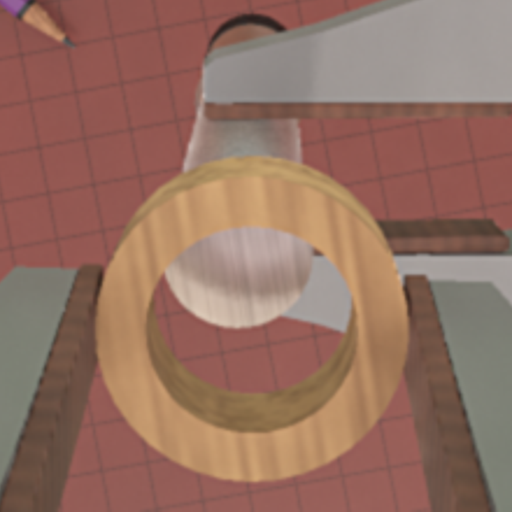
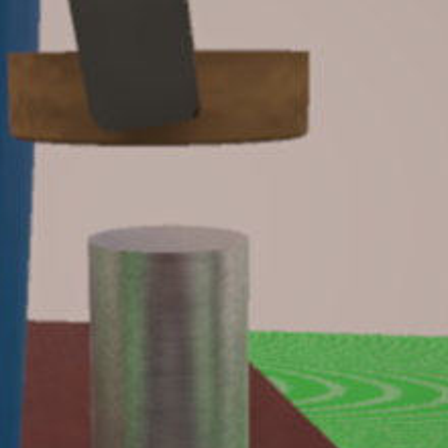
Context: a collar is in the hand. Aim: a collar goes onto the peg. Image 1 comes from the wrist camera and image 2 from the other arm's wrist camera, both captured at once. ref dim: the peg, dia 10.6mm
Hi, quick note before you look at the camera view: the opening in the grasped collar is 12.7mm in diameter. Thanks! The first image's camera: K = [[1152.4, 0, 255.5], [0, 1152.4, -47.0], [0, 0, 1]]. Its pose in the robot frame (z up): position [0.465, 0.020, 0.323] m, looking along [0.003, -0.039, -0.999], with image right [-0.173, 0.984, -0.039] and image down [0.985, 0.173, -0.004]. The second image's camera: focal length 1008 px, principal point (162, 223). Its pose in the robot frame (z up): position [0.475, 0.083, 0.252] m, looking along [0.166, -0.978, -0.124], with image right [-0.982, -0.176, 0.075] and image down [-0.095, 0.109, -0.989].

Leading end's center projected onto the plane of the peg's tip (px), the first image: (253, 261)
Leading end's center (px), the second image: (159, 135)
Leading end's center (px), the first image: (252, 298)
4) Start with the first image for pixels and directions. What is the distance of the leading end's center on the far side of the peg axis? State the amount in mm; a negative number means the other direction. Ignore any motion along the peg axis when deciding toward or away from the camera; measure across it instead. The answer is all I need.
0.5
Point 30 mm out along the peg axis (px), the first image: (220, 485)
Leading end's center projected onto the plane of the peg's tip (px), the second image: (160, 240)
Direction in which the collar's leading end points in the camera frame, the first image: [0.01, -0.08, 1.00]
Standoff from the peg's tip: 6.8 mm
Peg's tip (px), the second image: (168, 237)
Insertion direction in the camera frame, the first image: [0.01, -0.08, 1.00]
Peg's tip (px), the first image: (237, 254)
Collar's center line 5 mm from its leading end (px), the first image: (251, 329)
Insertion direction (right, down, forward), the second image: [0.01, 0.99, 0.15]
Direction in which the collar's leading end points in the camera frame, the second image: [0.01, 0.99, 0.15]
